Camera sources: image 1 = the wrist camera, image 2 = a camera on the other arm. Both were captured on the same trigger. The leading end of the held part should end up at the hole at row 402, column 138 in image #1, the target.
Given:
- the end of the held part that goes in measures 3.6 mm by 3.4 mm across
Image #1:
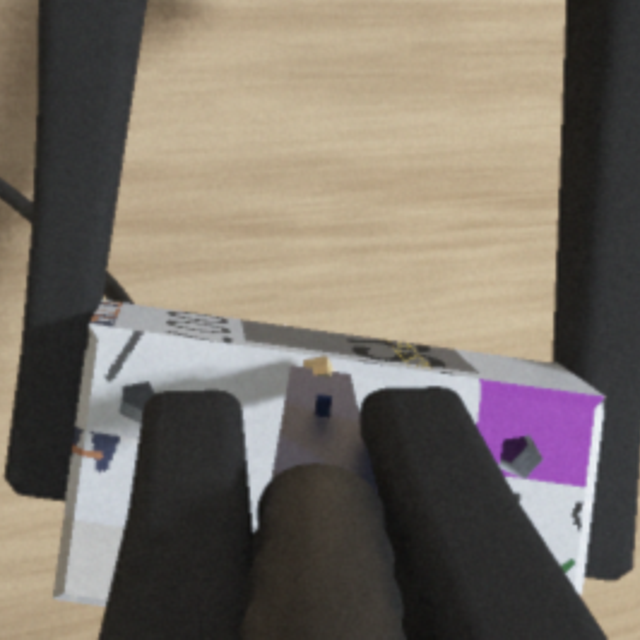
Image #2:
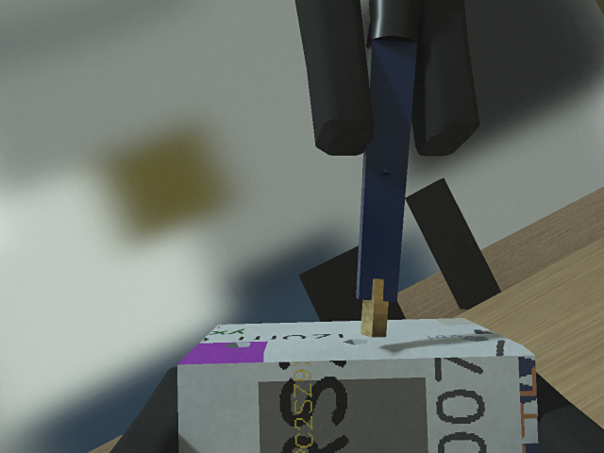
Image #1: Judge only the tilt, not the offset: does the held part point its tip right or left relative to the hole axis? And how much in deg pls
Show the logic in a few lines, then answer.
Tip at (318, 373)
50 mm back along its center line: (322, 575)
If it were straight, that would be at (418, 588)
The difference has a component of 95.9 px left
At about 19.79 px/mm, that's 95.9 / 19.79 = 4.8 mm
Its rear end leans asin(4.8 / 50) = 6° that way, so its tip points right
Answer: Right, 6°
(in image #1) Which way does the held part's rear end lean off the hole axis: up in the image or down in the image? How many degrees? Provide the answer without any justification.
Up, 1°
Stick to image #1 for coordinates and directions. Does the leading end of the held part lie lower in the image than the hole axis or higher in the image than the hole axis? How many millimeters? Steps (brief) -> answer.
Tip at (318, 373), hole at (138, 402)
Gap along the axis ≈ 2.0 mm
Pushed straight in, it lands at (316, 368)
Its miss has a component of 34.6 px up in the image
Scale that way ≈ 10.66 px/mm
Offset = 34.6 / 10.66 = 3.2 mm
Answer: Higher, 3.2 mm
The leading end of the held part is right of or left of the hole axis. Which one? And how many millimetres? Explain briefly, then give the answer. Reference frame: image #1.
Tip at (318, 373), hole at (138, 402)
Gap along the axis ≈ 2.0 mm
Pushed straight in, it lands at (316, 368)
Its miss has a component of 177.8 px right
Scale that way ≈ 10.61 px/mm
Offset = 177.8 / 10.61 = 16.8 mm
Answer: Right, 16.8 mm
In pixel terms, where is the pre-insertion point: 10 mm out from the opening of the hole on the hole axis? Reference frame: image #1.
(133, 430)
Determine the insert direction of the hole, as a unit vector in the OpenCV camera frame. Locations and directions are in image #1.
[0.03, 0.04, 1.00]
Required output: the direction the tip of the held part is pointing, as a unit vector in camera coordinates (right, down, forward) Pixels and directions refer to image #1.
[0.13, 0.05, 0.99]
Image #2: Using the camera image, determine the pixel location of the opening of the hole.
(475, 338)
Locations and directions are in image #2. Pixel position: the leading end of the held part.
(373, 335)
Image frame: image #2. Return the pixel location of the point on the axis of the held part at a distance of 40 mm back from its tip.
(391, 54)
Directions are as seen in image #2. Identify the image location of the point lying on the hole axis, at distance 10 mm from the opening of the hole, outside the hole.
(473, 272)
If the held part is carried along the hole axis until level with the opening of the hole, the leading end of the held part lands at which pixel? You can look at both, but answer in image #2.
(374, 349)
